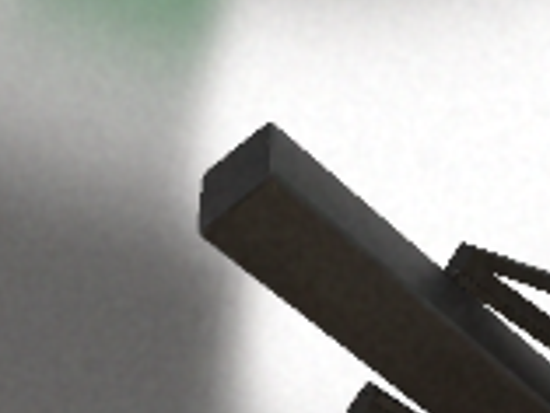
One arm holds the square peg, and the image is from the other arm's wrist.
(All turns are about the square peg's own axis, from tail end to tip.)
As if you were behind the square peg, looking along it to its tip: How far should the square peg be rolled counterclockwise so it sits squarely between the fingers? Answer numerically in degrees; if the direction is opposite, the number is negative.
-28
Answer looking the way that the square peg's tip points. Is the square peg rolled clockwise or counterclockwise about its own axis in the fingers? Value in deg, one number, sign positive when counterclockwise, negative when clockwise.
28
